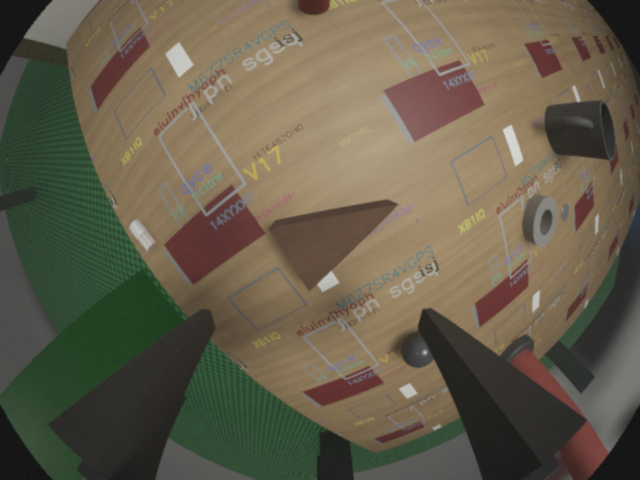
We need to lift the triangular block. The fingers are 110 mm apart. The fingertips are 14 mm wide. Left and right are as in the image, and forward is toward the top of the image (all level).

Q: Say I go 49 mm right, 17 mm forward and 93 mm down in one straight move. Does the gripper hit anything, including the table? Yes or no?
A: Yes
